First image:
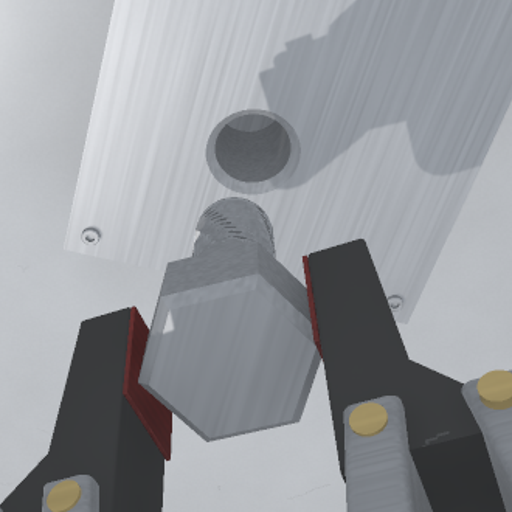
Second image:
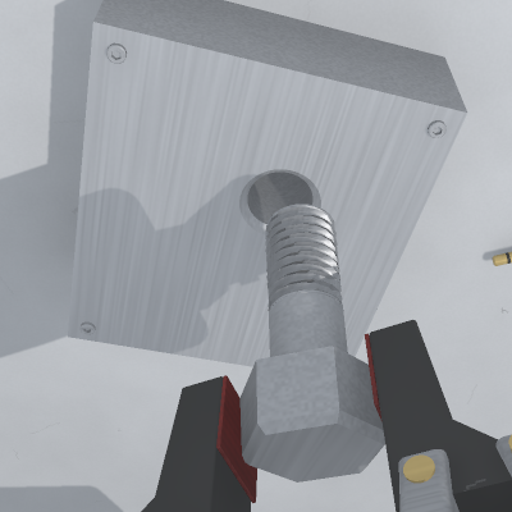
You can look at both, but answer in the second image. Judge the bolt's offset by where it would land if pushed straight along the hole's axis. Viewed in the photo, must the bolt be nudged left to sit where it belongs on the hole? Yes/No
Yes

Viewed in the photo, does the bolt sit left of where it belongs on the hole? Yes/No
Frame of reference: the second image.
No

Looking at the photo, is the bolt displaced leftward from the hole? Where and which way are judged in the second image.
No

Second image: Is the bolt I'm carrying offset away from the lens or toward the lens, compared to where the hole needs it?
It's offset toward the lens.

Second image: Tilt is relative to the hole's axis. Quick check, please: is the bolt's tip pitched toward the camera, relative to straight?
Yes

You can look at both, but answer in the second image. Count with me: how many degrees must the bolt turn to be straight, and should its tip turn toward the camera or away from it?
11 degrees, away from the camera.
